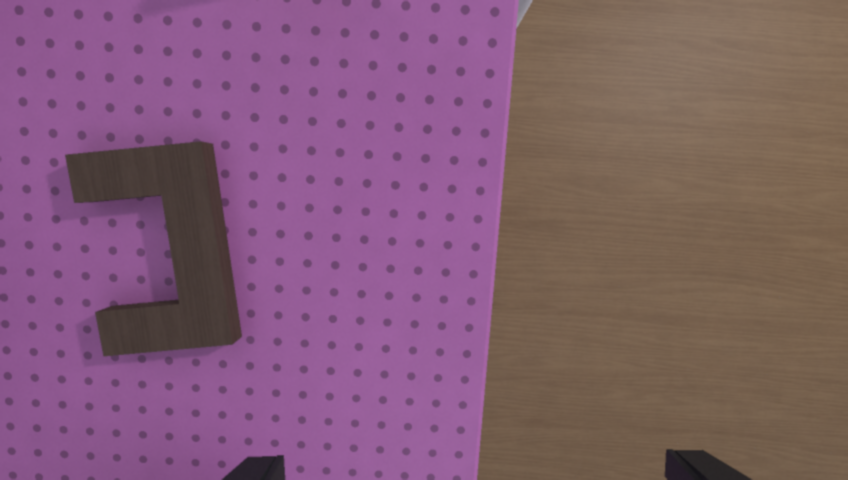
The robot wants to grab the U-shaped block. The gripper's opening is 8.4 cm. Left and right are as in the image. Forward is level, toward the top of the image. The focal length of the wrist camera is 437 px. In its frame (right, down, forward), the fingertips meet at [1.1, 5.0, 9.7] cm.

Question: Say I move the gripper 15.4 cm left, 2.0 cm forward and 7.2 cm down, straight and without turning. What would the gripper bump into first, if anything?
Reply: Nothing
